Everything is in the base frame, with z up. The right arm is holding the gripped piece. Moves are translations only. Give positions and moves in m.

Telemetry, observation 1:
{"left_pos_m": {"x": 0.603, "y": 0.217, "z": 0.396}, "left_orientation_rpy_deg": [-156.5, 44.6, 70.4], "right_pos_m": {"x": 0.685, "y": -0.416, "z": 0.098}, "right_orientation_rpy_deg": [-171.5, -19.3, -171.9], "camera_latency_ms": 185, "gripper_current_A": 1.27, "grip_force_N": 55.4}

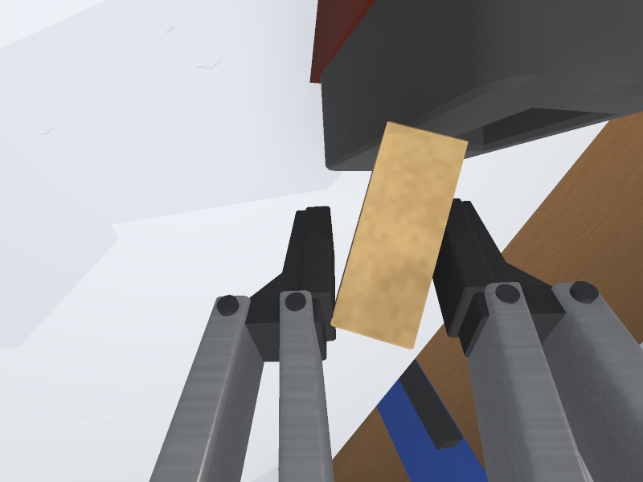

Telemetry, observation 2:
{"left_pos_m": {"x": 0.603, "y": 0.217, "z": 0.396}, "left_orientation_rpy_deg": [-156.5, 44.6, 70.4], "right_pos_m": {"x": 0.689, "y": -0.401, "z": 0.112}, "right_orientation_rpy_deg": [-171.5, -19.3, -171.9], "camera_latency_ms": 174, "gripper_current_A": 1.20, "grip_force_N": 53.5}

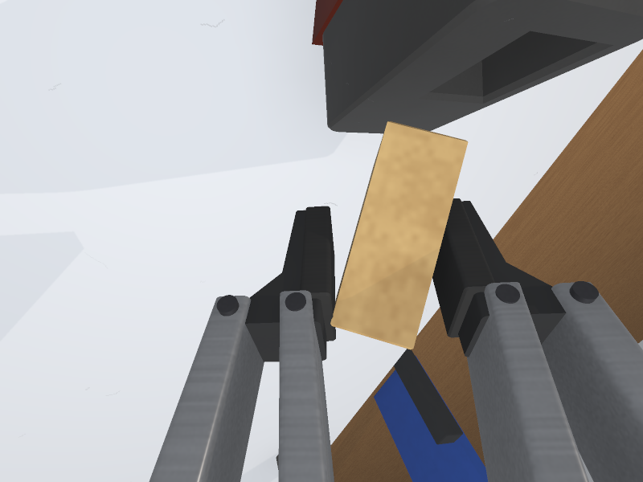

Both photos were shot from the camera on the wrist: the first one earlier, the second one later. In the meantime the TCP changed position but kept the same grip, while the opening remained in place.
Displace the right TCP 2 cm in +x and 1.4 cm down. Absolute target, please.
{"x": 0.709, "y": -0.401, "z": 0.098}

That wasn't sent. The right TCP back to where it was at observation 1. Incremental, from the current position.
{"x": -0.004, "y": -0.015, "z": -0.014}

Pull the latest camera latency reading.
174 ms
